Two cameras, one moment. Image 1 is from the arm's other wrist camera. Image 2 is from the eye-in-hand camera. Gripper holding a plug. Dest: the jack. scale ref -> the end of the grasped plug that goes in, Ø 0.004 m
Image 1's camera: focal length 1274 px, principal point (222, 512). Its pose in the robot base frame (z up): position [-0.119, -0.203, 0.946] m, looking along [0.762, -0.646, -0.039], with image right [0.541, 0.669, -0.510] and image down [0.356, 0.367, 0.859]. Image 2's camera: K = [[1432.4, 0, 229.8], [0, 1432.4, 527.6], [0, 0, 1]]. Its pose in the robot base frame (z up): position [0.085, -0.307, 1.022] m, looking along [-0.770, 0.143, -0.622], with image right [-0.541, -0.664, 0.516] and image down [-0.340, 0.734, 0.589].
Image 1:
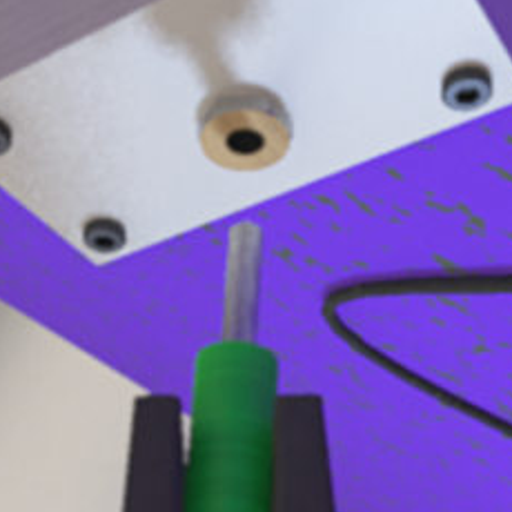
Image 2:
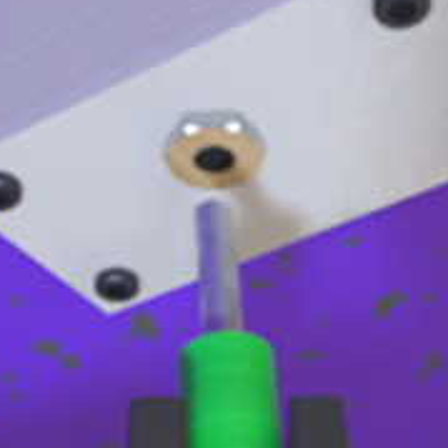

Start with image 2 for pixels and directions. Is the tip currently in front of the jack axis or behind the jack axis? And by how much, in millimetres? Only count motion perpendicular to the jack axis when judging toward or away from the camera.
in front, 4.0 mm
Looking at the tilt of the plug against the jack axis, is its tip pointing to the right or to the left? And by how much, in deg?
left, 3.1°
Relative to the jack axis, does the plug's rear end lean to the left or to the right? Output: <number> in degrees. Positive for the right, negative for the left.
3.1
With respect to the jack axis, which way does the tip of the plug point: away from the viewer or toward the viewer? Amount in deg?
away, 0.1°
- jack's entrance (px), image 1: (245, 141)
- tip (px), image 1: (247, 229)
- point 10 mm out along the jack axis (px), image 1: (244, 211)
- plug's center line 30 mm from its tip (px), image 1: (230, 460)
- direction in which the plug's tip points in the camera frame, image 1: [0.07, -0.91, 0.41]
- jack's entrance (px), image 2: (214, 159)
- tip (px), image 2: (212, 207)
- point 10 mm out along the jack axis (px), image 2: (216, 235)
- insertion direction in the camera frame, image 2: [-0.02, -0.91, 0.42]
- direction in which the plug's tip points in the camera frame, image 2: [-0.07, -0.91, 0.42]
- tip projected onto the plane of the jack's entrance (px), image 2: (210, 134)
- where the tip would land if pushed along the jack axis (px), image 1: (247, 164)
